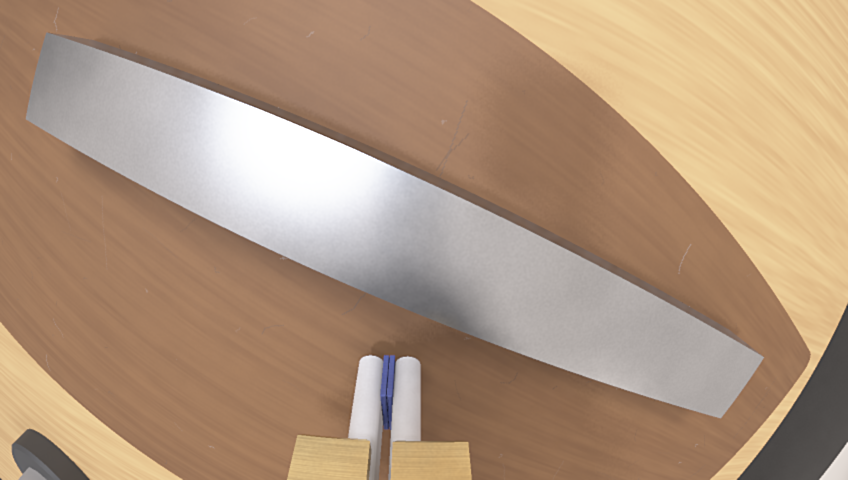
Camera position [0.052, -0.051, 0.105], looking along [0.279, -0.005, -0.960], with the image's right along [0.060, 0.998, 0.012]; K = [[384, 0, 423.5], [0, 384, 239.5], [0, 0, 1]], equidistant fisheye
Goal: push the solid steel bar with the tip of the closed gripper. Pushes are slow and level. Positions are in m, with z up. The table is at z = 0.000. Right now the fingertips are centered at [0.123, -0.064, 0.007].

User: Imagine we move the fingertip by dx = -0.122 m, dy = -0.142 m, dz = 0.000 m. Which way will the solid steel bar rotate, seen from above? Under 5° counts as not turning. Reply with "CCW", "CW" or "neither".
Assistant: neither

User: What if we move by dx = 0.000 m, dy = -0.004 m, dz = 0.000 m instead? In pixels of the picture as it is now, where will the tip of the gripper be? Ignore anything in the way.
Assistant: [376, 374]

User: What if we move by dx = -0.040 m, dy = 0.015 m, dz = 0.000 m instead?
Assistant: [432, 250]

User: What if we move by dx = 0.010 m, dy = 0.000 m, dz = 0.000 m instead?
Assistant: [393, 397]
